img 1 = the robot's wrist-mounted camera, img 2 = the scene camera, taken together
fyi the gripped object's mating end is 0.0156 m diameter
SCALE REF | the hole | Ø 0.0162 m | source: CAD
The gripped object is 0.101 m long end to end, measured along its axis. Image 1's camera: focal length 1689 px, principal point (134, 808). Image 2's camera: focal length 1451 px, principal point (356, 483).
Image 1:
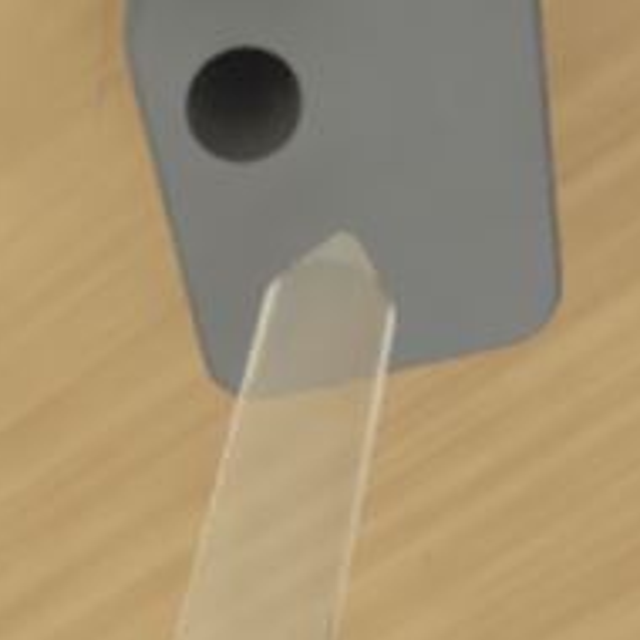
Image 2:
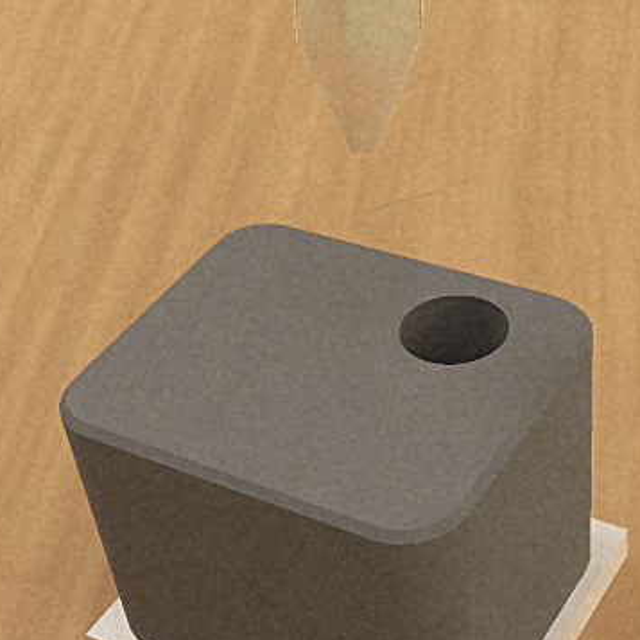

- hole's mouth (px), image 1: (244, 106)
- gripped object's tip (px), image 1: (343, 246)
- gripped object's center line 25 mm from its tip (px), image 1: (315, 374)
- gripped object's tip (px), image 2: (364, 148)
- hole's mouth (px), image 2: (453, 329)
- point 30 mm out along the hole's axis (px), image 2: (440, 149)
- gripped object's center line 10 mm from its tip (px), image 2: (361, 69)
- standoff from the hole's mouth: 34.8 mm
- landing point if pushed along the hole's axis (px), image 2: (388, 360)
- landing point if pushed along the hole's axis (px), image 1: (322, 124)
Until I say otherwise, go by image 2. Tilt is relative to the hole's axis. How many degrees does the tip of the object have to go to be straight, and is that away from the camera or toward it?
13°, away from the camera
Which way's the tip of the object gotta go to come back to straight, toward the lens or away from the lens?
Away
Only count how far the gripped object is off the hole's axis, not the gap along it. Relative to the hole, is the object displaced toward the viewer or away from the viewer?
Toward the viewer
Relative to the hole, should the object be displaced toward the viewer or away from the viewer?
Away from the viewer
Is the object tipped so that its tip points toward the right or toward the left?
Its tip points toward the left.
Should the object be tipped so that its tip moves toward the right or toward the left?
Its tip should move toward the right.
